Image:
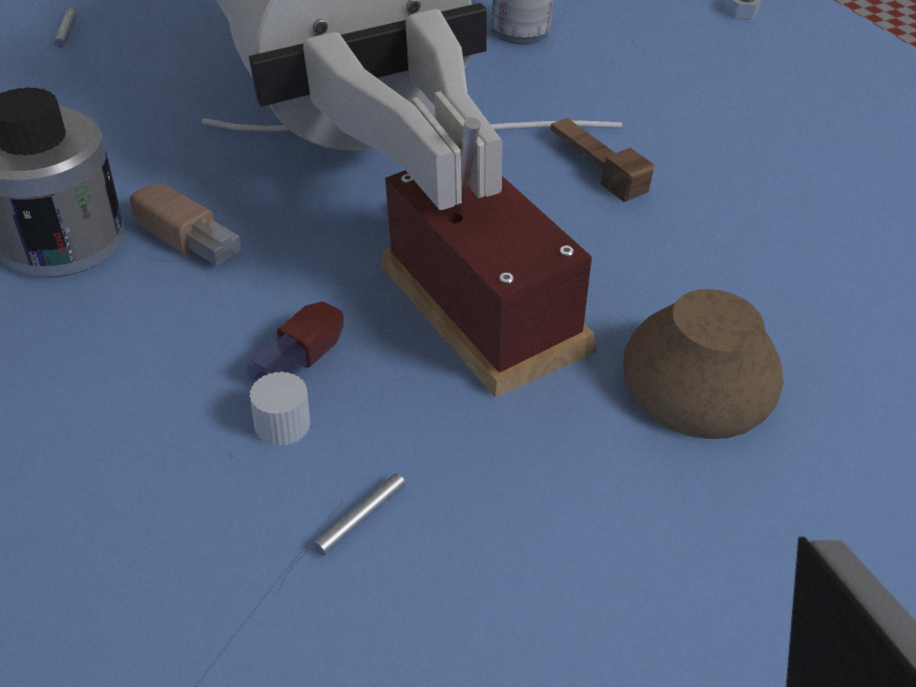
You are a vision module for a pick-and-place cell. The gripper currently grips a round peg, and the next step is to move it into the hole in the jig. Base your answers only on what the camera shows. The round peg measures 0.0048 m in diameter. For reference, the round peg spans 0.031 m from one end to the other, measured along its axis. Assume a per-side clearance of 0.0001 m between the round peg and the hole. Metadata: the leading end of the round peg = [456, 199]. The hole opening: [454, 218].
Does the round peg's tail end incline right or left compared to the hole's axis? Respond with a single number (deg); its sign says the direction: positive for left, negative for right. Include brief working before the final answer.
Tip at [456, 199]
30 mm back along its center line: [471, 126]
If it were straight, that would be at [455, 116]
The difference has a component of 15.9 px right
At about 3.49 px/mm, that's 15.9 / 3.49 = 4.6 mm
Its tail end leans asin(4.6 / 30) = 9° that way, so its tip points left
Final answer: -9
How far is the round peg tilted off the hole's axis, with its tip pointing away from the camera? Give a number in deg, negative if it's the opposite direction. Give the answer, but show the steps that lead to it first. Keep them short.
Tip at [456, 199]
30 mm back along its center line: [471, 126]
If it were straight, that would be at [455, 116]
The difference has a component of 8.4 px toward the camera
At about 1.98 px/mm, that's 8.4 / 1.98 = 4.2 mm
Its tail end leans asin(4.2 / 30) = 8° that way, so its tip points away from the camera
Final answer: 8
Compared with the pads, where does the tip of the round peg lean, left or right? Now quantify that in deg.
Left, 5°
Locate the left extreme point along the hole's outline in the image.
[447, 218]
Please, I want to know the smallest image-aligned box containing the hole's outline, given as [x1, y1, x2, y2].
[447, 213, 462, 223]
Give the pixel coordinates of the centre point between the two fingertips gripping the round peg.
[470, 175]
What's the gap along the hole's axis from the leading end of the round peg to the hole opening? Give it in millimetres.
6.7 mm
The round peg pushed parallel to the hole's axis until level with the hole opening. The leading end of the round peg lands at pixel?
[457, 216]
